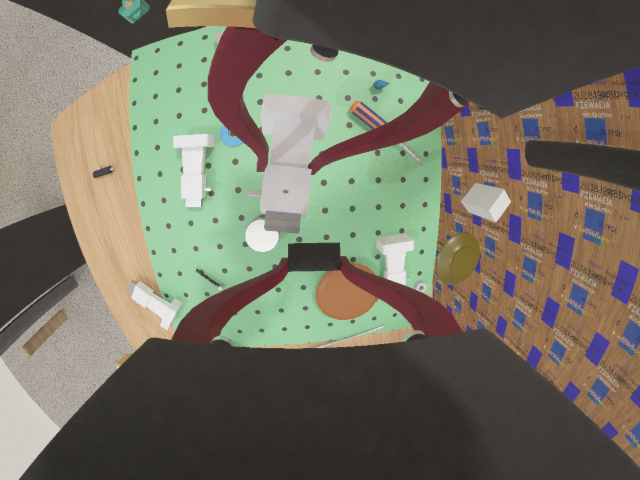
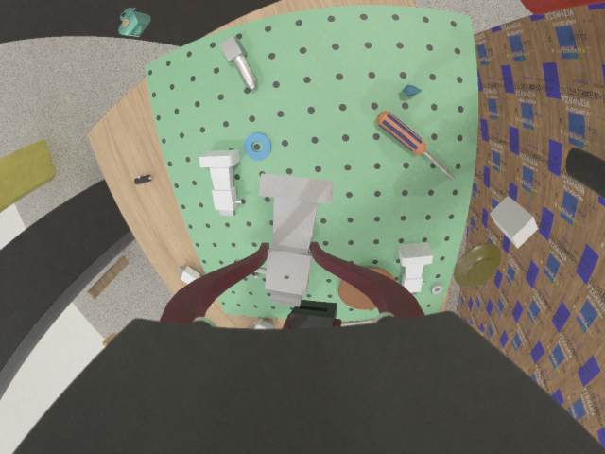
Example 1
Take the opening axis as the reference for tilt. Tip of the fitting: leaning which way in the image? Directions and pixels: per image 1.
Left
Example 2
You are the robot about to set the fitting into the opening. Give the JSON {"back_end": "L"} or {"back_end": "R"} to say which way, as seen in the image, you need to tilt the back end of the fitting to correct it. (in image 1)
{"back_end": "L"}
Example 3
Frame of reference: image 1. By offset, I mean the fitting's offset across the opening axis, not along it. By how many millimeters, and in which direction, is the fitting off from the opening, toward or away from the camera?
9.6 mm toward the camera
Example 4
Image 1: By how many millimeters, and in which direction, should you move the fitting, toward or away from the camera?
9.6 mm away from the camera
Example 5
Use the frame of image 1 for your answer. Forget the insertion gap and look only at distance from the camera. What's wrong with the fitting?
Too close to the camera.
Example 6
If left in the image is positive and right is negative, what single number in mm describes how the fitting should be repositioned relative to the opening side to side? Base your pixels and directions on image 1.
-17.9 mm
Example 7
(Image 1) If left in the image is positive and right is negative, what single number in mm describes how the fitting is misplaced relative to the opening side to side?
+17.9 mm
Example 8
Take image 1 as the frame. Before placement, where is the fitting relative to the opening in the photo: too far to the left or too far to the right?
It's too far to the left.
